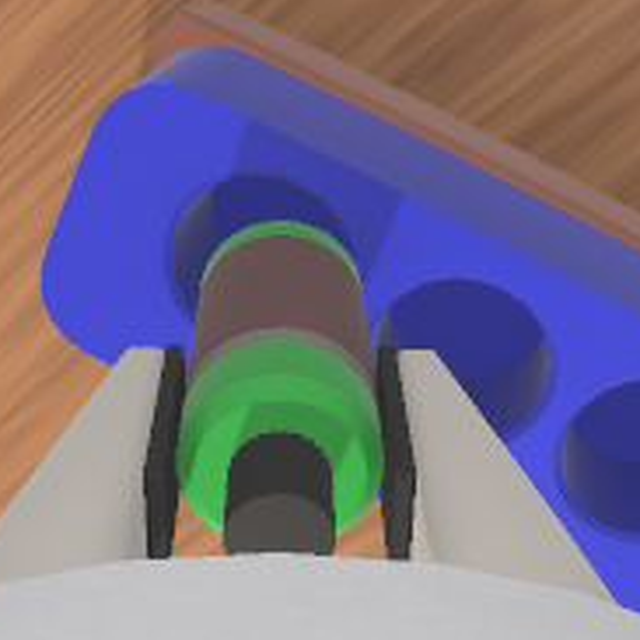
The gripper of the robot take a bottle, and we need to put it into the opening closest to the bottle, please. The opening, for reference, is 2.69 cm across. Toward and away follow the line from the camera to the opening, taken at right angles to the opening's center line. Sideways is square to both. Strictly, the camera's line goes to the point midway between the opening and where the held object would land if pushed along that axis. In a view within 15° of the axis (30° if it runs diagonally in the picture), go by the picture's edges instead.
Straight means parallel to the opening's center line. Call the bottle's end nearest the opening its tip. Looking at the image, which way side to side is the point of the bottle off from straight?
Left

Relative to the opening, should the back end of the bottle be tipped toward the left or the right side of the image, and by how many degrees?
Toward the left side, 11 degrees

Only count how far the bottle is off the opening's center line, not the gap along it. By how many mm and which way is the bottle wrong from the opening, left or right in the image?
4.5 mm right

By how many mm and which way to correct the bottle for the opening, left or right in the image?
4.5 mm left
